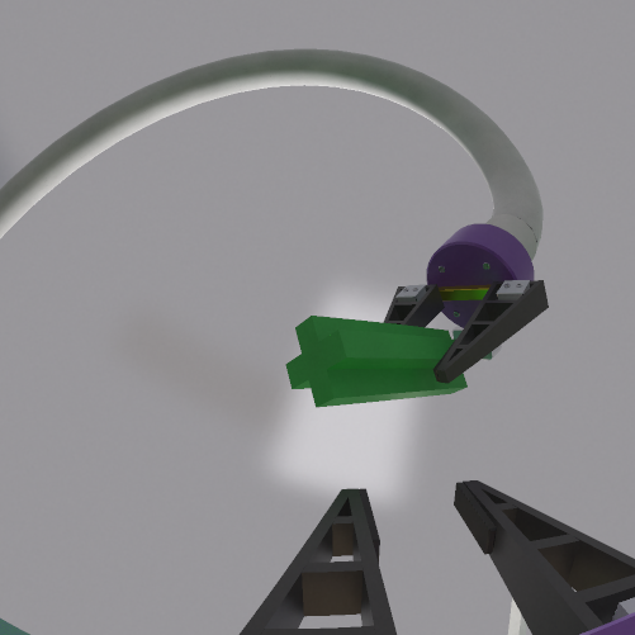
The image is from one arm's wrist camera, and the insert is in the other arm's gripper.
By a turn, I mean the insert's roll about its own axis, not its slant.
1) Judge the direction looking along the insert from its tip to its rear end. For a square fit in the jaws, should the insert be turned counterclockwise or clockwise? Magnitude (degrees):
Clockwise, 25.6°
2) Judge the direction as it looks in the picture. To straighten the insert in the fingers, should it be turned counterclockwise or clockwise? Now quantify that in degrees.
Clockwise, 25.6°
